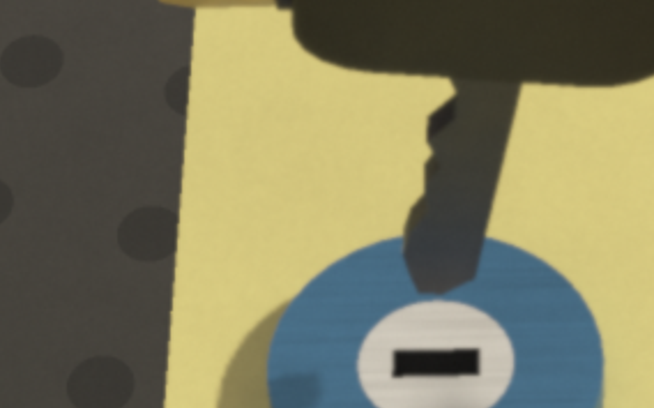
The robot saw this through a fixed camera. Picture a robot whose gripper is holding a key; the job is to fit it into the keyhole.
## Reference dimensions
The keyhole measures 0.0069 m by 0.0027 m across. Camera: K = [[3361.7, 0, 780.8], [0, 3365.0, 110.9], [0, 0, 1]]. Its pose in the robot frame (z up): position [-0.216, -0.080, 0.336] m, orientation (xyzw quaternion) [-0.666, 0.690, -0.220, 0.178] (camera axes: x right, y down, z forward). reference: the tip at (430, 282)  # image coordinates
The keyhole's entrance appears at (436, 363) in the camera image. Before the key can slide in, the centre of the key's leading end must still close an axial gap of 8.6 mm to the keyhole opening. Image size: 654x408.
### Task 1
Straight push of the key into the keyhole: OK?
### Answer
No. Swing the key's back end 7° left and 11° away from the camera, pivoting on its tip. Shift the key 0.15 cm towards the camera. Then slide it straight in.
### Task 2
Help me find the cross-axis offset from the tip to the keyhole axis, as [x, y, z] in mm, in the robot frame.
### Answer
[-1.5, -0.1, 0.2]
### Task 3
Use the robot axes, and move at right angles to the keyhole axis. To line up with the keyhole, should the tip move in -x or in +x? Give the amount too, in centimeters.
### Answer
-x, 0.15 cm
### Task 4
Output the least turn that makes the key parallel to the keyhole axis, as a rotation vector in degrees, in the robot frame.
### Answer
[-8, 10, 1]
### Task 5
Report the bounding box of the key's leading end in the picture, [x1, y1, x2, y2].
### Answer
[418, 269, 442, 294]
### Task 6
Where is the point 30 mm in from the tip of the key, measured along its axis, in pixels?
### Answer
(473, 86)
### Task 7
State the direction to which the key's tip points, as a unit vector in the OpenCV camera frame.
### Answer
[-0.19, 0.50, 0.85]
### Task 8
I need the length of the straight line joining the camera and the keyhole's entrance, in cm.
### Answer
26.9 cm
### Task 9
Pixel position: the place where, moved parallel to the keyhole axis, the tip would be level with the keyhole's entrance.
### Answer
(434, 347)
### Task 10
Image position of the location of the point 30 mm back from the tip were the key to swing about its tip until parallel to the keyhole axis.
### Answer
(414, 23)
